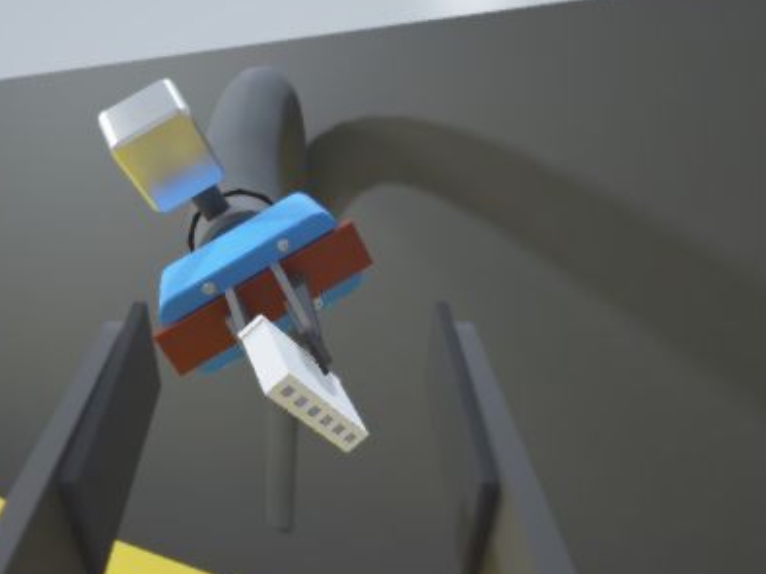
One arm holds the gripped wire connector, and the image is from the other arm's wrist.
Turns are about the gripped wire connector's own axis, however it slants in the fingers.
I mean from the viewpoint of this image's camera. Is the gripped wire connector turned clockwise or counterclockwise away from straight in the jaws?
Counterclockwise
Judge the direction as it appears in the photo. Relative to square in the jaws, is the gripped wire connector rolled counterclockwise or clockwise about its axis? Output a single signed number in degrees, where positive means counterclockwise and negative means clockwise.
13.9
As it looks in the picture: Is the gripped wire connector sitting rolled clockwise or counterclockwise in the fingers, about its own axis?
Counterclockwise
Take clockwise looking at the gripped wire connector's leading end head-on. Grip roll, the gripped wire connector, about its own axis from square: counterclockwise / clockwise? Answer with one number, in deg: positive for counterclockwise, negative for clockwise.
13.9
